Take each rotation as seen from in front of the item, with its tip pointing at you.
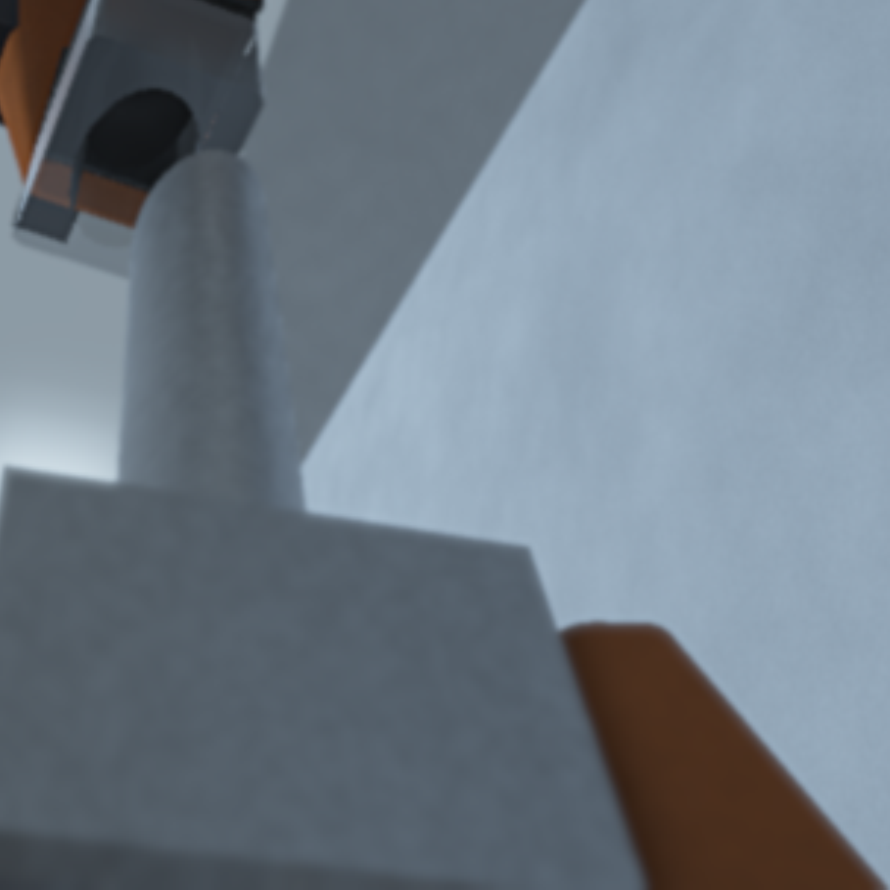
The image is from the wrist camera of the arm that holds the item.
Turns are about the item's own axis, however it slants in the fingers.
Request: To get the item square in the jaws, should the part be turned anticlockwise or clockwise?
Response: Clockwise
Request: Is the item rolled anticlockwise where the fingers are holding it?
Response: Yes
